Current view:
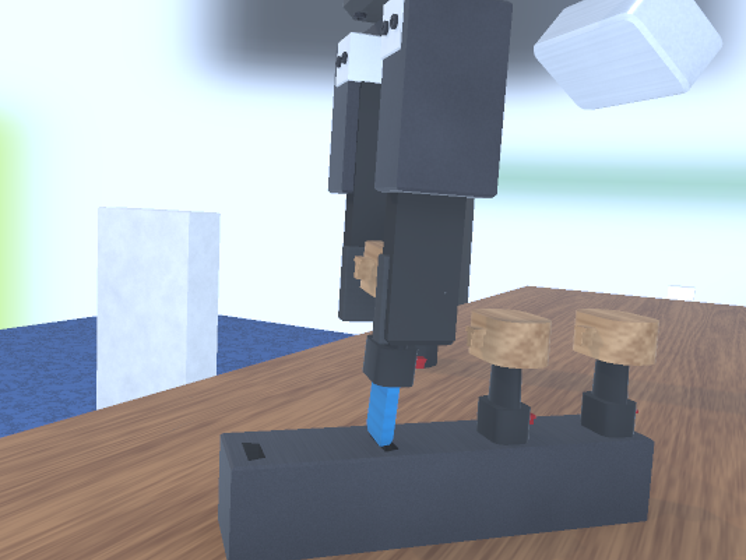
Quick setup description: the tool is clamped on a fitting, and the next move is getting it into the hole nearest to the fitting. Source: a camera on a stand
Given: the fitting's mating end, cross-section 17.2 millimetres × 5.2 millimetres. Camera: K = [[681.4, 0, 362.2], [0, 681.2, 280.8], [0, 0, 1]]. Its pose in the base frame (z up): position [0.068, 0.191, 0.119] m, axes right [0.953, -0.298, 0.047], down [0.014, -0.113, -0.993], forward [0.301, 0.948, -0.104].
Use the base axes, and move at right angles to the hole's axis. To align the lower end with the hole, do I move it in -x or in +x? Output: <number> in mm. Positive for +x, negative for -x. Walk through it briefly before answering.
Move right ≈ 2.1 mm, along [0.94, -0.34, 0.00]
Move away from the camera ≈ 0.8 mm, along [0.34, 0.94, 0.00]
x: 2.1 × 0.94 + 0.8 × 0.34 = 2.2 mm
=> 2.2
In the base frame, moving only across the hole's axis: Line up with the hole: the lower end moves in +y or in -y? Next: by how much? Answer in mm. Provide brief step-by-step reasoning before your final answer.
Move right ≈ 2.1 mm, along [0.94, -0.34, 0.00]
Move away from the camera ≈ 0.8 mm, along [0.34, 0.94, 0.00]
y: 2.1 × -0.34 + 0.8 × 0.94 = 0.0 mm
=> 0.0 mm
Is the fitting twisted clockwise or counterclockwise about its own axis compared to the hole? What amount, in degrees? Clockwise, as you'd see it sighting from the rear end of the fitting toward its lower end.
0 deg
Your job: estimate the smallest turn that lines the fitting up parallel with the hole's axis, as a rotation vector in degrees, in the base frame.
[-4, -3, 0]
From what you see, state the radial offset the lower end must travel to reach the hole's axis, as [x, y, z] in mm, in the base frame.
[2.2, 0.1, 0.0]
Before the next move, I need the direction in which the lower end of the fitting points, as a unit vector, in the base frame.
[-0.05, 0.08, -1.00]
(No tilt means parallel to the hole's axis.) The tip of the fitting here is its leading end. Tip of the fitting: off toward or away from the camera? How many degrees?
Away, 3°
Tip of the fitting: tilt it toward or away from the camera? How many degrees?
Toward, 3°
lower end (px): x=379, y=438
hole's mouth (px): x=384, y=442
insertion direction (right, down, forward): [-0.05, 0.99, 0.10]
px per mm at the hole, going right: 2.7
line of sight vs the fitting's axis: 68 deg
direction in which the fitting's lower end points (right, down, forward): [-0.12, 0.98, 0.16]
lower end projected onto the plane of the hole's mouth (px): x=379, y=443
